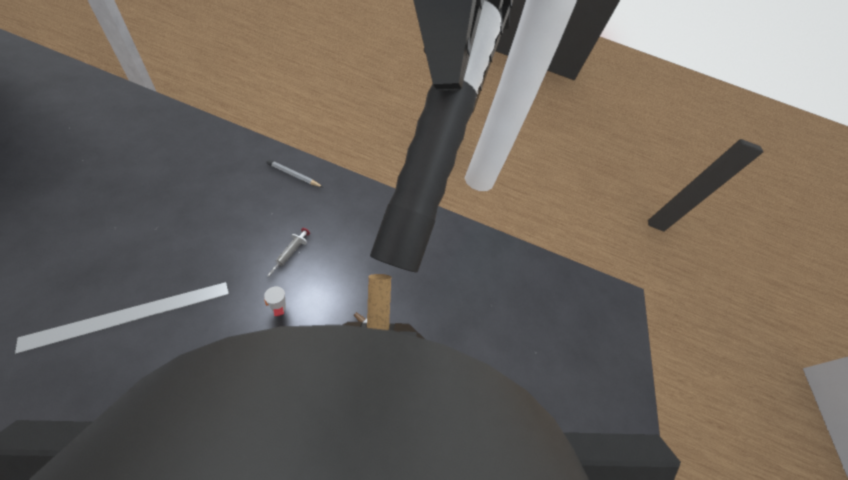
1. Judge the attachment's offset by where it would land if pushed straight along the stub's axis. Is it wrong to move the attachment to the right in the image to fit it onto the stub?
Yes

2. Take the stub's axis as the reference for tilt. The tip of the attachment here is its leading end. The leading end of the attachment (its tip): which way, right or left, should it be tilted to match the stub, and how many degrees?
Right, 17°

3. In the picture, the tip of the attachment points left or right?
left

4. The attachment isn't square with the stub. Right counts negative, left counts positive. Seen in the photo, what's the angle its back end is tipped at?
-17°

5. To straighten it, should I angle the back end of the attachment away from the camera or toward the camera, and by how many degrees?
Toward the camera, 8 degrees

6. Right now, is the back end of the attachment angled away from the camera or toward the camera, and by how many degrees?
Away from the camera, 8 degrees

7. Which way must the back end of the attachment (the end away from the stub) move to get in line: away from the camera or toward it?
Toward it
